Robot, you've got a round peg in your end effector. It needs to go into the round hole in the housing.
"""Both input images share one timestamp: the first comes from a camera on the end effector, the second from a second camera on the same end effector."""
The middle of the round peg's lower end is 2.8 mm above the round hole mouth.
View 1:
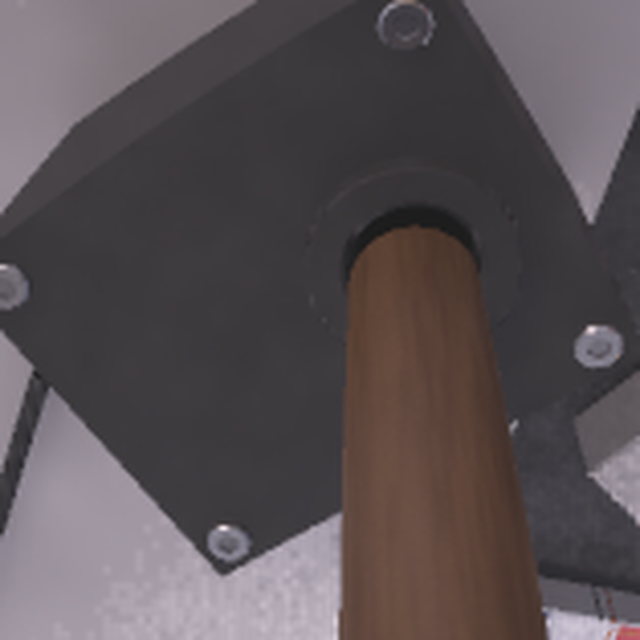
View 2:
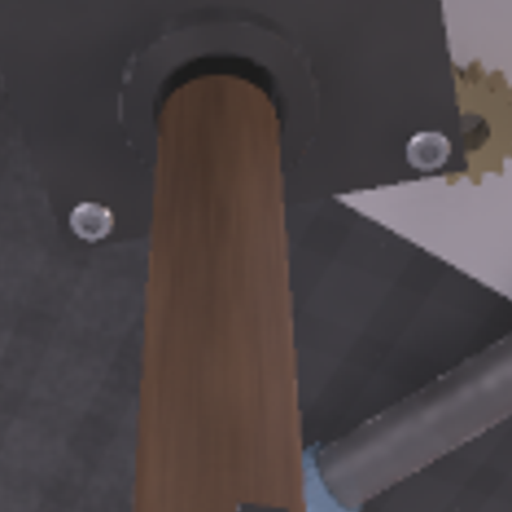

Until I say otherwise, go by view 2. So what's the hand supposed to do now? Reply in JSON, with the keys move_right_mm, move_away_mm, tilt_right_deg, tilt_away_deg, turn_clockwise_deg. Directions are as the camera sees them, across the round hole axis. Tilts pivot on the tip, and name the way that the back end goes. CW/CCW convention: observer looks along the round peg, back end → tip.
{"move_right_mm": 0.2, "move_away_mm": 0.2, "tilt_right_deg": 0, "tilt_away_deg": 0, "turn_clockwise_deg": 0}

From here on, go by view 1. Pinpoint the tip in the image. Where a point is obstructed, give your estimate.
[414, 280]

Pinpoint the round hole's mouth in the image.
[414, 270]

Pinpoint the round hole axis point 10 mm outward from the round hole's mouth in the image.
[416, 301]

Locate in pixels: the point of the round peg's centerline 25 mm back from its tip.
[421, 370]

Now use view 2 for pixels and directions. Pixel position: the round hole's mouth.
[220, 111]

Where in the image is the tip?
[218, 120]

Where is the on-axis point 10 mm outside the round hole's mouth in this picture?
[220, 148]

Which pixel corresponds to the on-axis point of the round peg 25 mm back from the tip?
[218, 222]

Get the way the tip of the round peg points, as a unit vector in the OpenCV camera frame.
[-0.03, -0.68, 0.73]

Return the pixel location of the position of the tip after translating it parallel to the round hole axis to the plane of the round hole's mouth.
[218, 110]

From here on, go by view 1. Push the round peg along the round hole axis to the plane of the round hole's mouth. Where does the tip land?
[413, 272]
